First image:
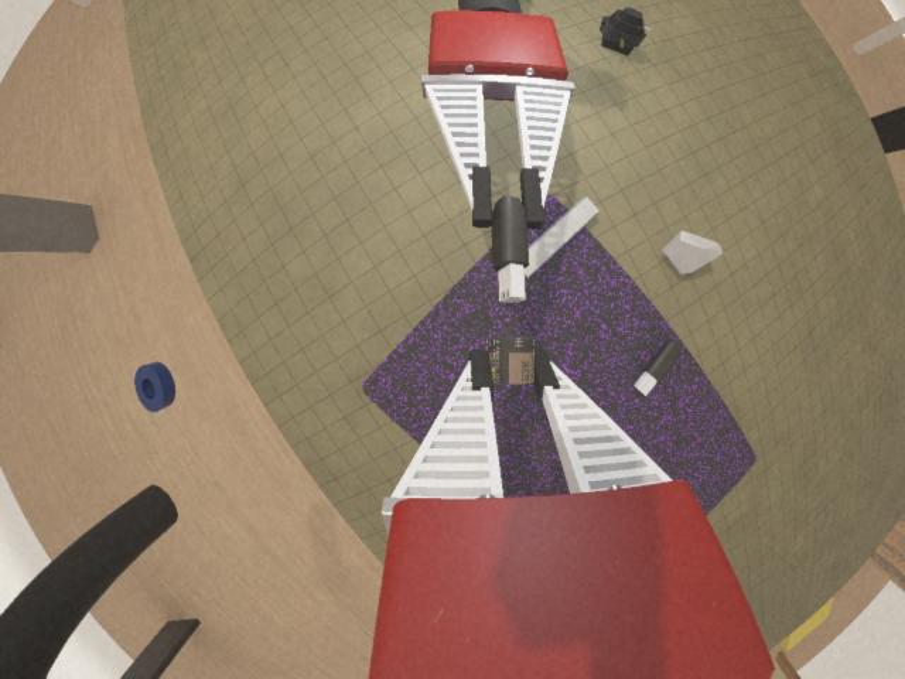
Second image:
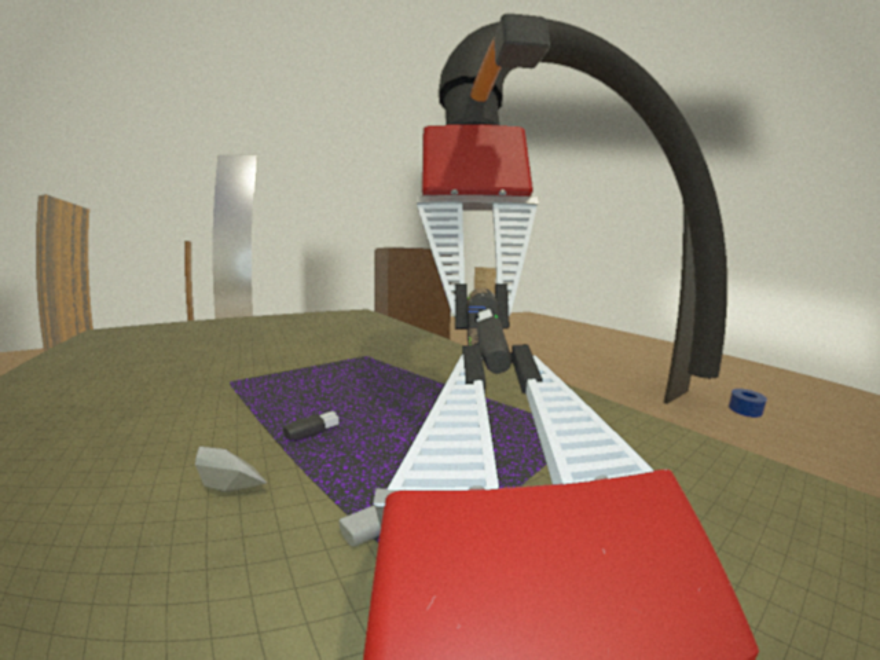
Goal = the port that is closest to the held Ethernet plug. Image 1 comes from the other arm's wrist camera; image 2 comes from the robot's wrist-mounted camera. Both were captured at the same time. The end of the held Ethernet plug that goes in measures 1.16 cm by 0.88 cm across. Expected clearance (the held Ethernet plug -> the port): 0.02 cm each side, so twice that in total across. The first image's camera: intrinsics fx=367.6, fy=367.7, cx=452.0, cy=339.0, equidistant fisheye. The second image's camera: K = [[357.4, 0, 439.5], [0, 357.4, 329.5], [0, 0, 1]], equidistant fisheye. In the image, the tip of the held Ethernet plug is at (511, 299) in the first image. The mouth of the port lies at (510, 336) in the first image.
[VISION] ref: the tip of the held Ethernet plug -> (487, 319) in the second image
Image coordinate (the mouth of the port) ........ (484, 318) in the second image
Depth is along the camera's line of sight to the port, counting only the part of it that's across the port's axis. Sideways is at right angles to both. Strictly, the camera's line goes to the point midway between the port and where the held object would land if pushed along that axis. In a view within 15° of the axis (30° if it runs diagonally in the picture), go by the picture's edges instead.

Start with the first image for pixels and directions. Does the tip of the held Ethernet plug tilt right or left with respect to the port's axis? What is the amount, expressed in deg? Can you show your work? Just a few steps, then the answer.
Tip at (511, 299)
30 mm back along its center line: (509, 237)
If it were straight, that would be at (510, 235)
The difference has a component of 0.9 px left
At about 2.17 px/mm, that's 0.9 / 2.17 = 0.4 mm
Its back end leans asin(0.4 / 30) = 1° that way, so its tip points right
Answer: Right, 1 degree

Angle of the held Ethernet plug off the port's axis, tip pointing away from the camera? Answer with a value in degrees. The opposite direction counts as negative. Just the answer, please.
-6

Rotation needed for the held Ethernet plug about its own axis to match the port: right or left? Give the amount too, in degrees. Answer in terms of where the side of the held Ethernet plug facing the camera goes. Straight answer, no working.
Left, 20 degrees

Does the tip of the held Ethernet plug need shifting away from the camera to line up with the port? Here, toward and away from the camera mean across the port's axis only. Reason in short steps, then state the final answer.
The first image: tip at (511, 299), port at (510, 336)
The second image: tip at (487, 319), port at (484, 318)
Let g be the gap along the axis, d the offset away from the first image's camera, and s the offset to the right in the first image
s ≈ 0.7 mm
In the first image it looks 16.4 mm out along the axis: 1.0 g - 0.02 d = 16.4
In the second image it looks 1.3 mm out along the axis: 0.33 g + 0.83 d - 0.45 s = 1.3
Solving: g = 16.3 mm, d = -4.5 mm
Answer: Yes
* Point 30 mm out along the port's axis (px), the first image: (509, 271)
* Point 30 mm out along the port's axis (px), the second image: (489, 334)
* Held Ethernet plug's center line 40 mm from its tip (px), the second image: (496, 353)
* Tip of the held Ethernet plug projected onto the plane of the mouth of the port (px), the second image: (484, 311)
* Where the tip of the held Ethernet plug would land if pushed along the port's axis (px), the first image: (512, 336)

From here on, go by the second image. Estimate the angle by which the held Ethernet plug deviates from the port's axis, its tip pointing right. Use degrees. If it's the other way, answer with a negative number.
2

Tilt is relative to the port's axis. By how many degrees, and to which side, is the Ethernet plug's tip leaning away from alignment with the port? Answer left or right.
2 degrees, right
